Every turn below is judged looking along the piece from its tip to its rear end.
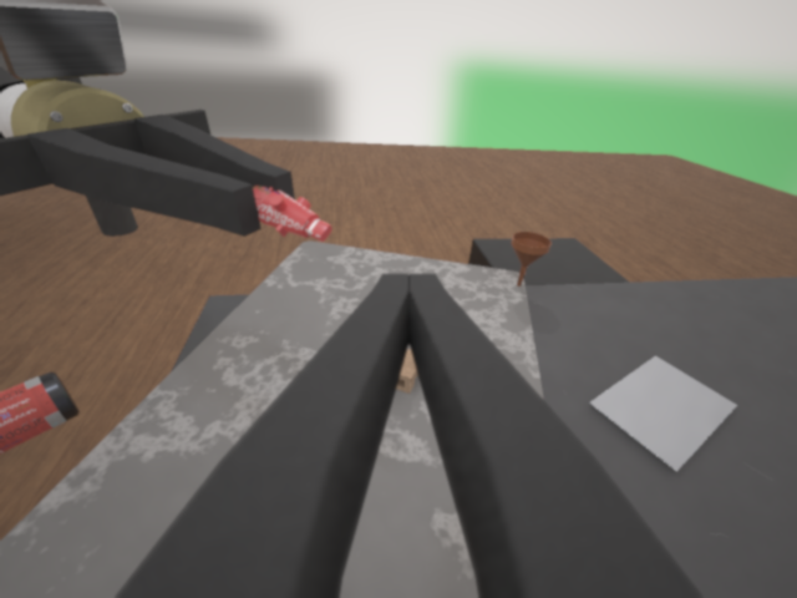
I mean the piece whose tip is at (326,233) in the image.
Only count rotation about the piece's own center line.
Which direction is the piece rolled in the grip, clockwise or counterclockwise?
Counterclockwise
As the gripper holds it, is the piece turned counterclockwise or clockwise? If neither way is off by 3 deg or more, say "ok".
Counterclockwise
